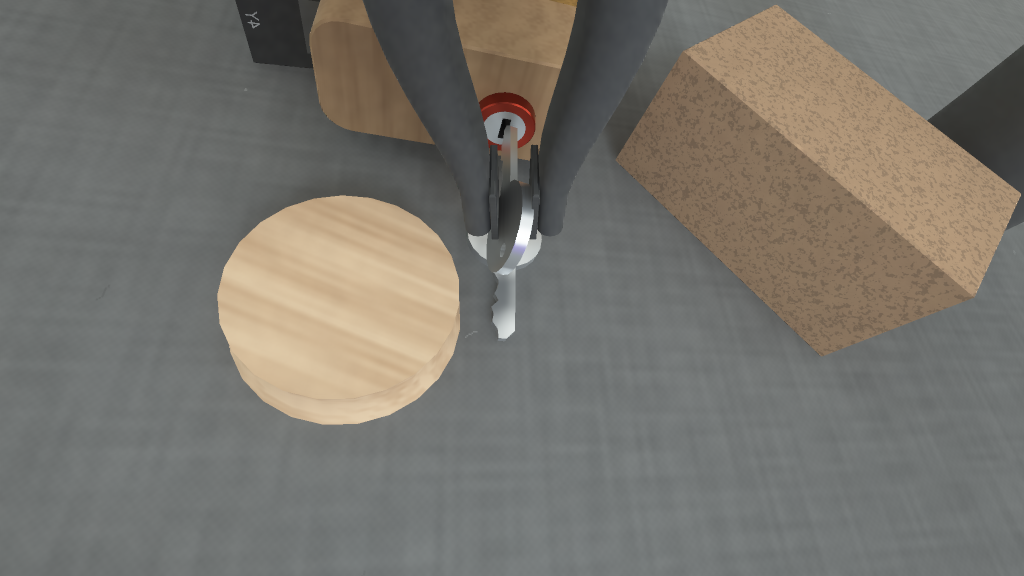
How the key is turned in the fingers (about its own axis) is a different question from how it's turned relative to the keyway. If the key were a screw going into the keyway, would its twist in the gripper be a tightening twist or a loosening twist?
It would be a tightening twist of 24 degrees.
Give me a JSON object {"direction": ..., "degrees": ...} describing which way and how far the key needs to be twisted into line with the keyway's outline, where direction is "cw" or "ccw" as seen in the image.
{"direction": "ccw", "degrees": 10}
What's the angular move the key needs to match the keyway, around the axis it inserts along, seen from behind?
10 degrees counterclockwise
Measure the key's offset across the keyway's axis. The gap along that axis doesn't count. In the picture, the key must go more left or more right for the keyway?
More left
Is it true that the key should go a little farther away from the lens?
Yes
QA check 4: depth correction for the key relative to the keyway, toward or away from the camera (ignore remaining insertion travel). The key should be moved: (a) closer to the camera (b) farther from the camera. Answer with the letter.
b
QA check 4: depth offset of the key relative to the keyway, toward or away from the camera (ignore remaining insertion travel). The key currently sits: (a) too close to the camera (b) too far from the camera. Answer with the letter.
a
